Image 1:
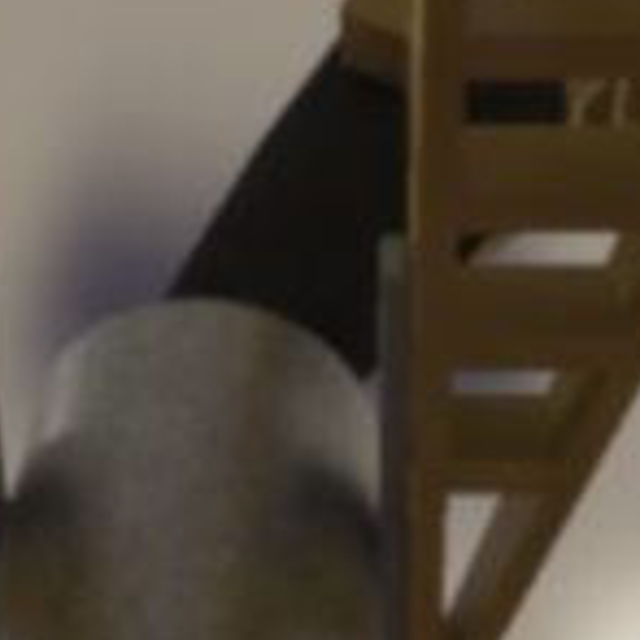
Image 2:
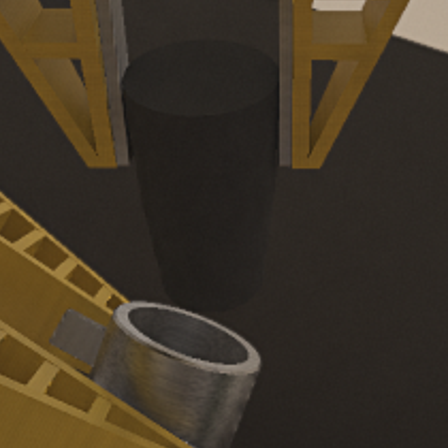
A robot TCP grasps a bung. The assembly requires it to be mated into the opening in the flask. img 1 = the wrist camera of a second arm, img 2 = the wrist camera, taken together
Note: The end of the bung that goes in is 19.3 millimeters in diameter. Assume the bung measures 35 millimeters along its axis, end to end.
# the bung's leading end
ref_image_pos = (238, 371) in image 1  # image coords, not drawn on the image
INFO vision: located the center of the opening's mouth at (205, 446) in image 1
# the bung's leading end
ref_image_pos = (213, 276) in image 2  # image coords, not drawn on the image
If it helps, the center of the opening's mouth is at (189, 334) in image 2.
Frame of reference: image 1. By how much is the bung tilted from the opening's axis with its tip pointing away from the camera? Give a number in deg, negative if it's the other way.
26
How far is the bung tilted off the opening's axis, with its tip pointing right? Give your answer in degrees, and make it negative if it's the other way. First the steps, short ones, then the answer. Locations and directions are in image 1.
Tip at (238, 371)
20 mm back along its center line: (369, 196)
If it were straight, that would be at (251, 244)
The difference has a component of 108.8 px right
At about 12.01 px/mm, that's 108.8 / 12.01 = 9.1 mm
Its back end leans asin(9.1 / 20) = 27° that way, so its tip points left
Final answer: -27
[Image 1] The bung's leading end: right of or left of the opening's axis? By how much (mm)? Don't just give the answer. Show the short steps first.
Tip at (238, 371), opening at (205, 446)
Gap along the axis ≈ 10.3 mm
Pushed straight in, it lands at (230, 448)
Its miss has a component of 25.0 px right
Scale that way ≈ 14.03 px/mm
Offset = 25.0 / 14.03 = 1.8 mm
Final answer: Right, 1.8 mm
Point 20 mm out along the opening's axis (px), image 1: (223, 304)
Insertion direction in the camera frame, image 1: [0.00, 0.65, -0.76]
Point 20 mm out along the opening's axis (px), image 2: (234, 215)
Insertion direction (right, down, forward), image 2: [-0.36, 0.93, 0.02]
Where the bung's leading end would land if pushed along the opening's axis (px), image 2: (189, 338)
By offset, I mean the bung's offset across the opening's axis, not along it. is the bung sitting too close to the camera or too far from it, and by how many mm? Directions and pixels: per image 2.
too close to the camera, 1.8 mm
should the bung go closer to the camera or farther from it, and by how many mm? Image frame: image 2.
farther from the camera, 1.8 mm
